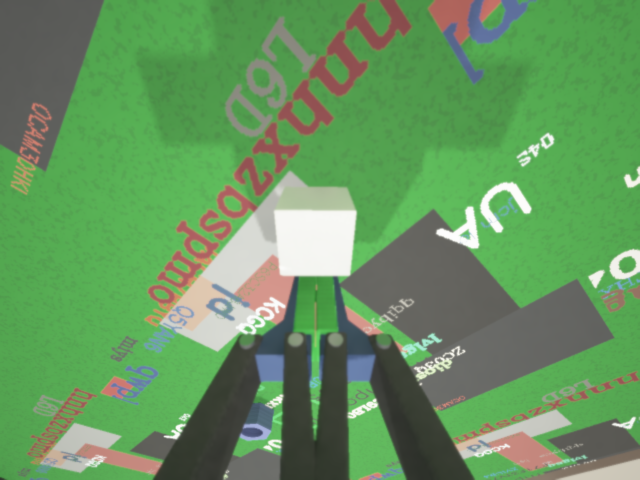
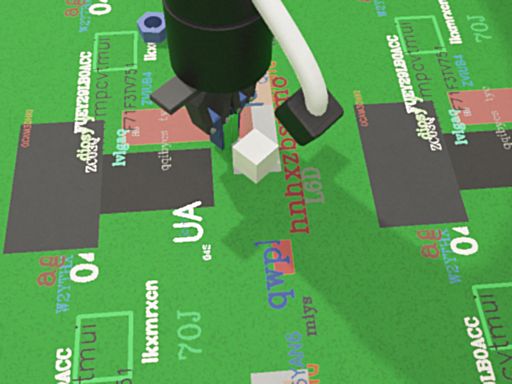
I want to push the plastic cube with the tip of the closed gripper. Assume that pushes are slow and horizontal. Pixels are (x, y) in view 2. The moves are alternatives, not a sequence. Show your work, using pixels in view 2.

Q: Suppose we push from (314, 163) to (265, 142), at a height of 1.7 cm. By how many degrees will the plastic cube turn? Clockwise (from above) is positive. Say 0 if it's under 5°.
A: Center of mass: (255, 156)
Looking along the push, its line passes 1.3 cm right of the center of mass.
Pushing on the right turns it counterclockwise.
Answer: -47

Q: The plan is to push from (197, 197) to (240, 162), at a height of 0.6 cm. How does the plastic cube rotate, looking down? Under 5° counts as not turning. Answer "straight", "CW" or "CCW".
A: Center of mass: (255, 156)
Looking along the push, its line passes 0.8 cm left of the center of mass.
Pushing on the left turns it clockwise.
Answer: CW

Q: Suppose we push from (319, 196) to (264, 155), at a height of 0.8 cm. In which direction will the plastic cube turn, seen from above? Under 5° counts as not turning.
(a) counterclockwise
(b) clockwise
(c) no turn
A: Center of mass: (255, 156)
Looking along the push, its line passes 0.7 cm right of the center of mass.
Pushing on the right turns it counterclockwise.
Answer: a
